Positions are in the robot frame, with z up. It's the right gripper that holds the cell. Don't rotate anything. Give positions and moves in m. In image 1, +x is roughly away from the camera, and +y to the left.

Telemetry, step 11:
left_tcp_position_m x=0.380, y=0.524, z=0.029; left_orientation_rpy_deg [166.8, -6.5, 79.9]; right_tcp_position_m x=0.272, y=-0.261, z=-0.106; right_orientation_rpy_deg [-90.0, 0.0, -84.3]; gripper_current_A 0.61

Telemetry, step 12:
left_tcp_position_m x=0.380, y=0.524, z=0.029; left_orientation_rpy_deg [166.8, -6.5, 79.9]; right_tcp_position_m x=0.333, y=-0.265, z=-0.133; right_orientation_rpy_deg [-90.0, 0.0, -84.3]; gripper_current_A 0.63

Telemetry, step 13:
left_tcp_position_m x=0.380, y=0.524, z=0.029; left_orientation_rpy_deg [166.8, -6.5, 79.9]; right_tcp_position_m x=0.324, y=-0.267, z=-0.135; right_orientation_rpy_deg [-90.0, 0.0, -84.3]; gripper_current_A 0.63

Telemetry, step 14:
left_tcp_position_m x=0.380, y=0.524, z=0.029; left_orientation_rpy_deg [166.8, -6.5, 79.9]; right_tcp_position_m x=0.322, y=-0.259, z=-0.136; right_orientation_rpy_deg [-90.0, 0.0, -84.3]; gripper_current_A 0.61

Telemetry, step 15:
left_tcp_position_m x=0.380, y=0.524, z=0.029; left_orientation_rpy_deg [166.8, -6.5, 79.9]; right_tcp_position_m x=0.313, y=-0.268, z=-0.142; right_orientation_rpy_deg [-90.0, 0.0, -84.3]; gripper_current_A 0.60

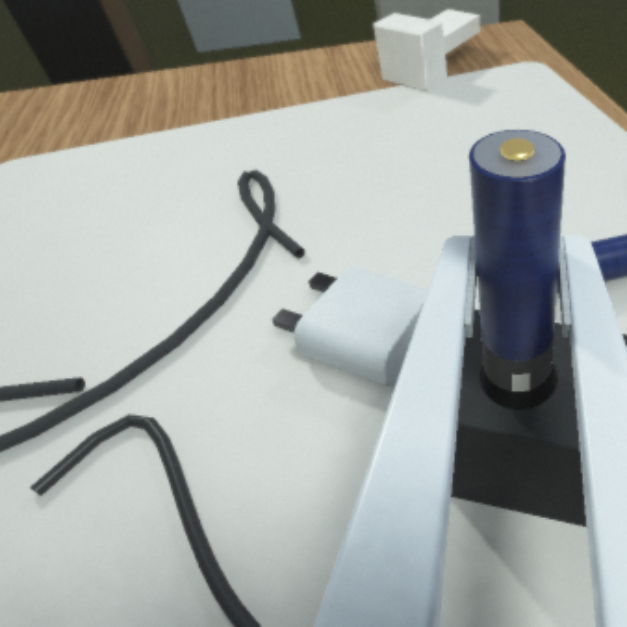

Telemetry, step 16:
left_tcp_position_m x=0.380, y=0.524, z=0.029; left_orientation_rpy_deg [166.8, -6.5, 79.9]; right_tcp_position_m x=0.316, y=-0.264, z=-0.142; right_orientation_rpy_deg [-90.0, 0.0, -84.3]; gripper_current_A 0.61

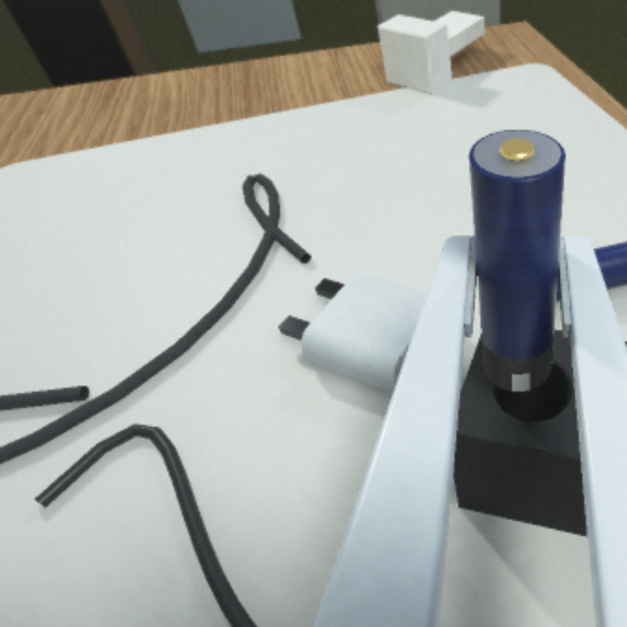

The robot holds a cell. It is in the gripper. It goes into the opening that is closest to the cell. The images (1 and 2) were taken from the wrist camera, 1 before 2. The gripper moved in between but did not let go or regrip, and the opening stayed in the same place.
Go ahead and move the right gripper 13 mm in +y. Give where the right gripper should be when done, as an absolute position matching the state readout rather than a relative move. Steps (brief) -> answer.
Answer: Now at x=0.316, y=-0.264, z=-0.142
Move by x=0.000, y=0.013, z=0.000
x: 0.316 + 0.000 = 0.316
y: -0.264 + 0.013 = -0.251
z: -0.142 + 0.000 = -0.142
Answer: x=0.316, y=-0.251, z=-0.142
